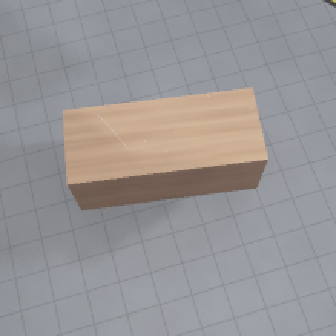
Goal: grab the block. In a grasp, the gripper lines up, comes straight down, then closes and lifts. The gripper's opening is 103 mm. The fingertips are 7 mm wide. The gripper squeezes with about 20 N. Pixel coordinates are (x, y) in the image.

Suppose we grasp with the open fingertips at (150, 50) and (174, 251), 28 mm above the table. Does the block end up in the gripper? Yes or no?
Yes
